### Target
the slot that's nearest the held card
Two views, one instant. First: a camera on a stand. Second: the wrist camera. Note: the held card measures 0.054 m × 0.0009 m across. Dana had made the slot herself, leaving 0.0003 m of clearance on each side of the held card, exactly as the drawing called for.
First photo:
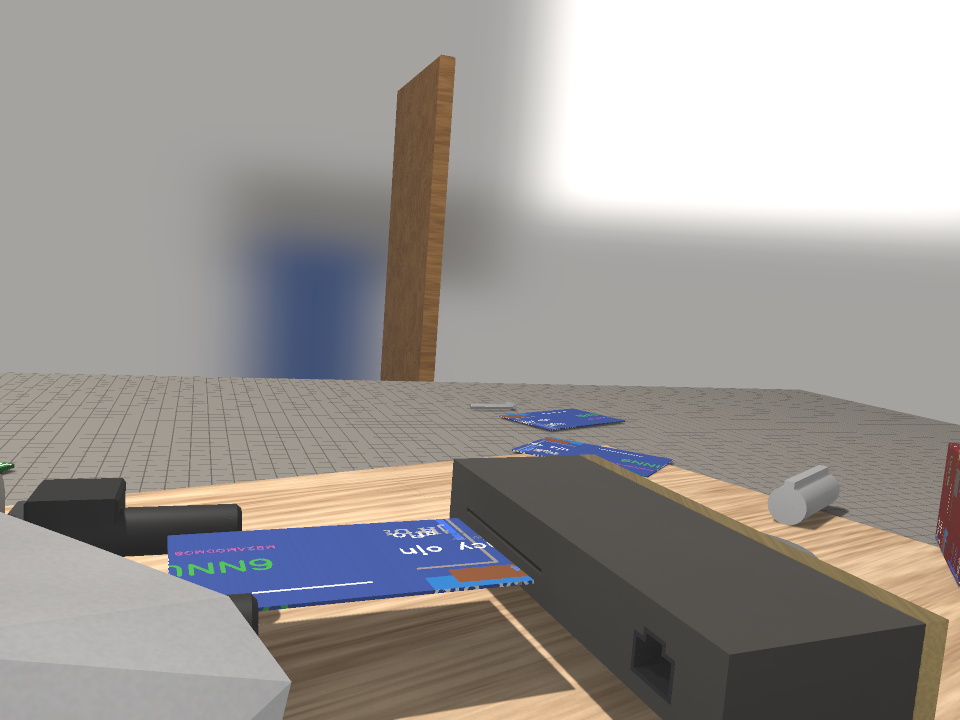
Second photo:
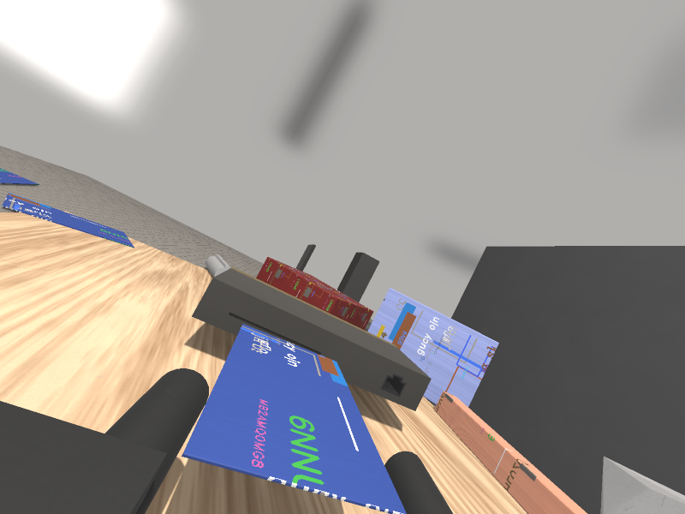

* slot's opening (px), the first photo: (500, 537)
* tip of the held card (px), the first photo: (492, 547)
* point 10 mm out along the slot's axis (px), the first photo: (469, 539)
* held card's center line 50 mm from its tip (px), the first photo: (317, 560)
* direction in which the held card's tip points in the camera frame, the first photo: [0.92, 0.02, 0.39]
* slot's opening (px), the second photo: (276, 334)
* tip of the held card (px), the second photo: (291, 344)
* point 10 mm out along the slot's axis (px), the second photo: (276, 341)
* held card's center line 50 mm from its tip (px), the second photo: (296, 397)
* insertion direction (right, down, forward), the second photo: [-0.22, -0.06, 0.97]
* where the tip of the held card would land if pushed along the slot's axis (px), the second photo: (290, 339)
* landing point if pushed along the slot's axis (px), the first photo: (511, 545)
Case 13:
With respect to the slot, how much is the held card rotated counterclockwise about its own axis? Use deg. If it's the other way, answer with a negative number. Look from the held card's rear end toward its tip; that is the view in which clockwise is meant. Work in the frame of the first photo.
1
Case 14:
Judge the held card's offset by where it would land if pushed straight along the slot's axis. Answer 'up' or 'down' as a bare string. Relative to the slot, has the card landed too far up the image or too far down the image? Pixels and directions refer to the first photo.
down
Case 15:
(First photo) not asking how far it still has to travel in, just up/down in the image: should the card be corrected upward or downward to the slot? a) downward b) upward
b
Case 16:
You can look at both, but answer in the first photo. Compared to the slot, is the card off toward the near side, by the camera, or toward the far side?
Toward the near side, 7.9 mm.
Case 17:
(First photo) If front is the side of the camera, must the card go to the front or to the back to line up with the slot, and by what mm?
To the back, 7.9 mm.
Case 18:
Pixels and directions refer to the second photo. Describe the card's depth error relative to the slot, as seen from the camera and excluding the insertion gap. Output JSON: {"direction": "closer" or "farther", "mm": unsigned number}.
{"direction": "farther", "mm": 3.6}
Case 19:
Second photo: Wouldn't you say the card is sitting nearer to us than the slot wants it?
No
